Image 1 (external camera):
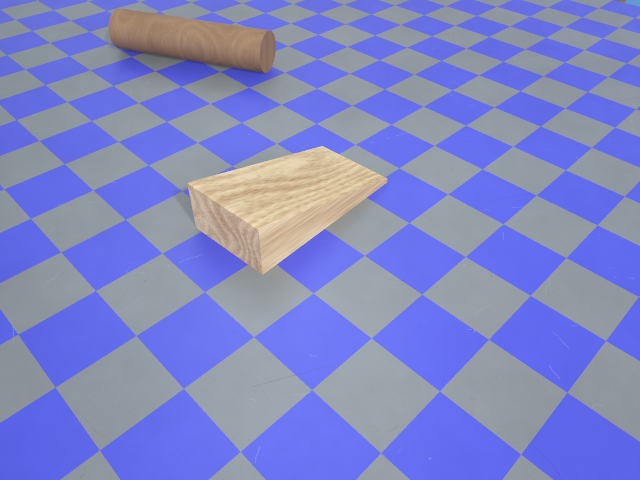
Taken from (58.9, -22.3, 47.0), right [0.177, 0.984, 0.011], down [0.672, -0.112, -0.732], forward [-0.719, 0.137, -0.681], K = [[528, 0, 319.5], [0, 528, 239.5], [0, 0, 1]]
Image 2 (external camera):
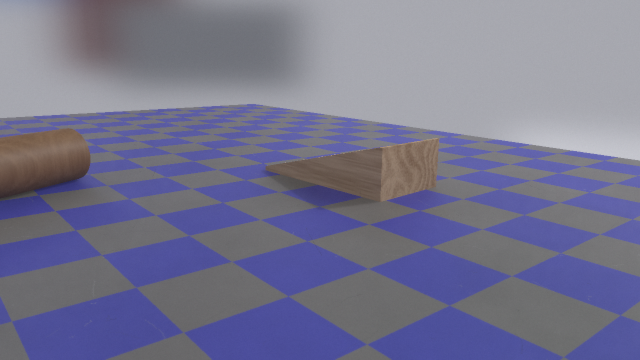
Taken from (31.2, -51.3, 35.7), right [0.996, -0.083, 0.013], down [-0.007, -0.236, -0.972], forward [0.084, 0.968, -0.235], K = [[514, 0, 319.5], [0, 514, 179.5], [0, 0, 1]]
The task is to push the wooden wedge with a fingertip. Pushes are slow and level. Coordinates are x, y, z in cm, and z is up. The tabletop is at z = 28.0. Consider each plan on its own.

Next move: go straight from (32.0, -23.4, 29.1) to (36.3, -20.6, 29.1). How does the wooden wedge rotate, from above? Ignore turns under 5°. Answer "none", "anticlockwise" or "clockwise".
none

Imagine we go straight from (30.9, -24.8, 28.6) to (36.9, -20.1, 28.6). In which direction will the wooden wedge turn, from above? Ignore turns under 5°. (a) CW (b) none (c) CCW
b

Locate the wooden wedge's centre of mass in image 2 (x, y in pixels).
(362, 166)
